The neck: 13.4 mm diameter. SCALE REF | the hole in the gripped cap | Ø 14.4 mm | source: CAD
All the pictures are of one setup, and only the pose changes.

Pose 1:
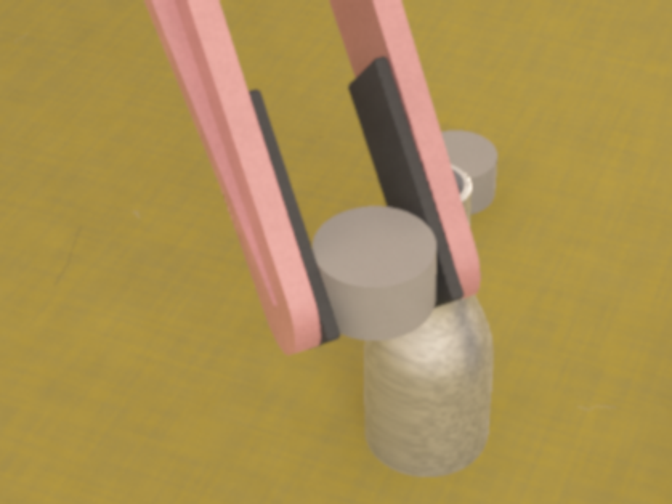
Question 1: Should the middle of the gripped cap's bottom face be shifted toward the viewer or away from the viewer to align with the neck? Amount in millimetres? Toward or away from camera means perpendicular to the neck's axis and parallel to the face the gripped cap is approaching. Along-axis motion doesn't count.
31 mm away
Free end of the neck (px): (433, 183)

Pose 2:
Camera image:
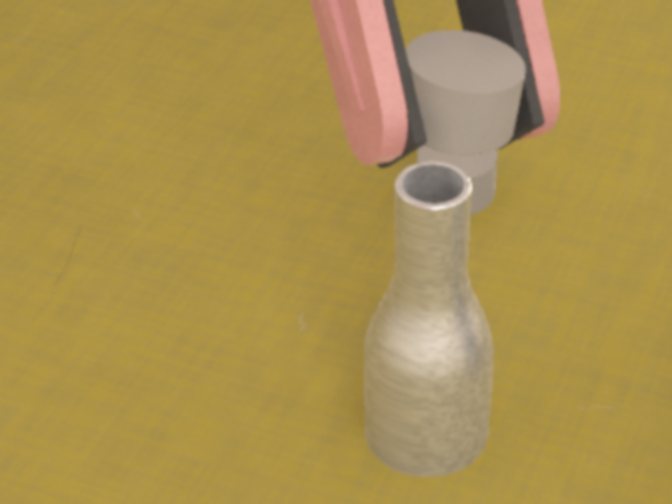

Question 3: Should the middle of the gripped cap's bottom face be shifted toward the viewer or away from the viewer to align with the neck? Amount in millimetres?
7 mm away
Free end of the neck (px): (433, 183)

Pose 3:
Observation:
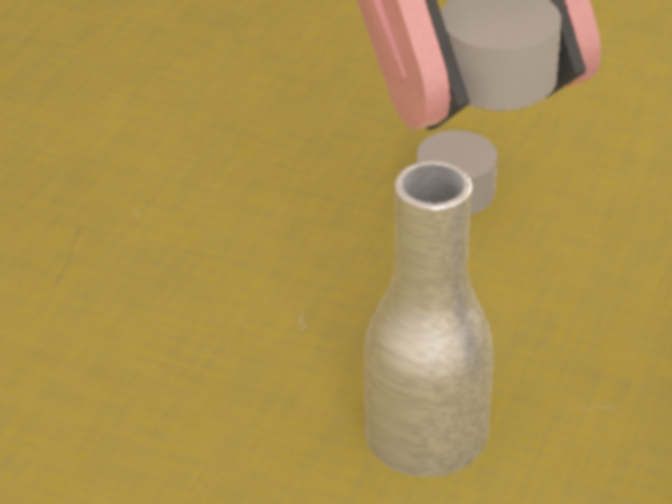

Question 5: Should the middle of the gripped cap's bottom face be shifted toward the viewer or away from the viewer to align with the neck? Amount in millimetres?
1 mm toward
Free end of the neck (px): (433, 183)

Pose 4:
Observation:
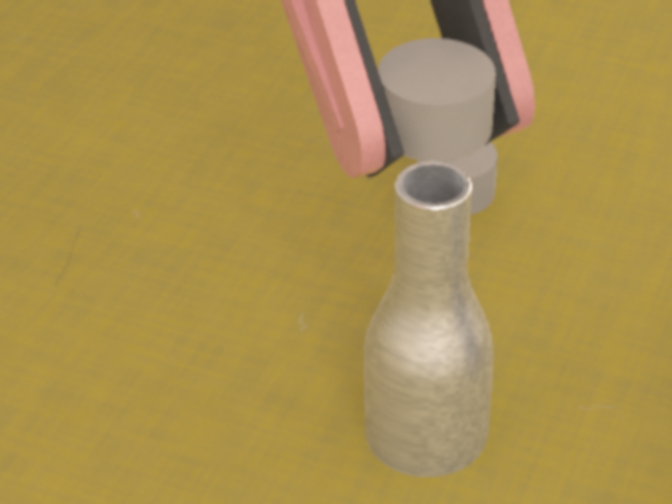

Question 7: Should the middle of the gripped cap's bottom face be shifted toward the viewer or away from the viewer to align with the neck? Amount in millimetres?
0 mm
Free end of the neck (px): (433, 183)

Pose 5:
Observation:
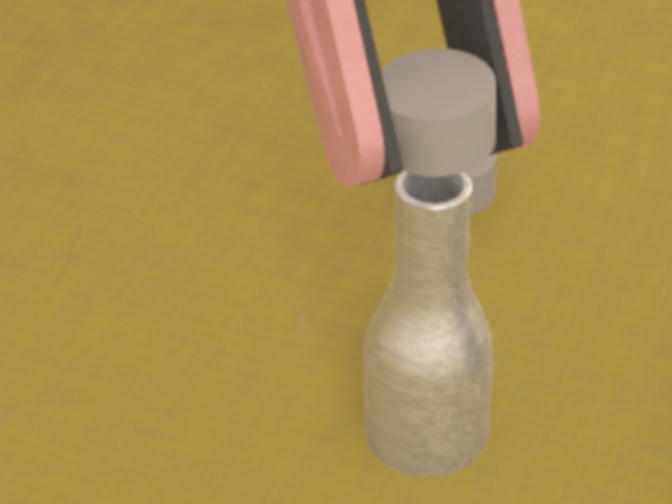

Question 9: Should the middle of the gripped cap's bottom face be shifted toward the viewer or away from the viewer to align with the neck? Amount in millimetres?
7 mm away
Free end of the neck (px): (433, 183)

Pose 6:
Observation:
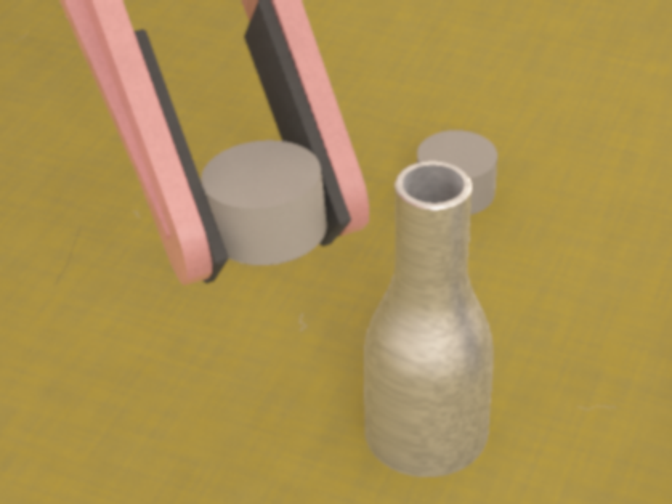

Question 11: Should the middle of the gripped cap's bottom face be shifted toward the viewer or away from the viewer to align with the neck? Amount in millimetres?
15 mm away
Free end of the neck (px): (433, 183)

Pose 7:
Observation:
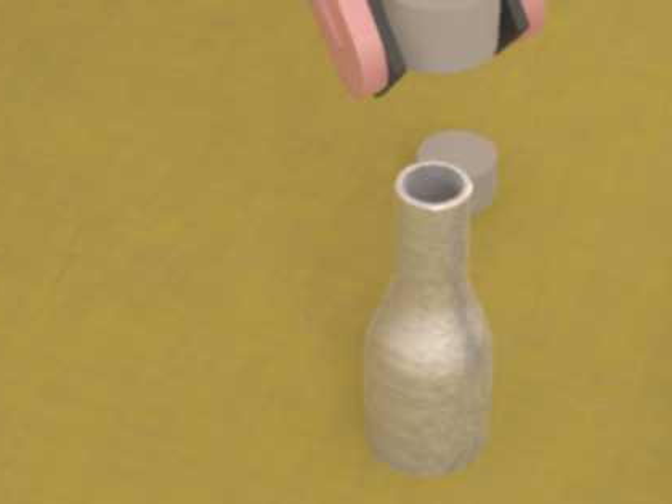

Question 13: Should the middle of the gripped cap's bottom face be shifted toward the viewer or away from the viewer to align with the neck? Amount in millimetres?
0 mm
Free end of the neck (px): (433, 183)

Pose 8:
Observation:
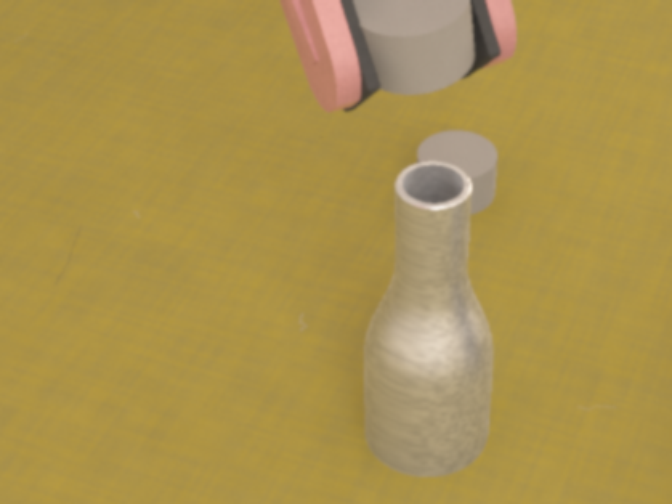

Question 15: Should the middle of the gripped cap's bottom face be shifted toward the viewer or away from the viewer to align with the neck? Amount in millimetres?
3 mm toward
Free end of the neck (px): (433, 183)
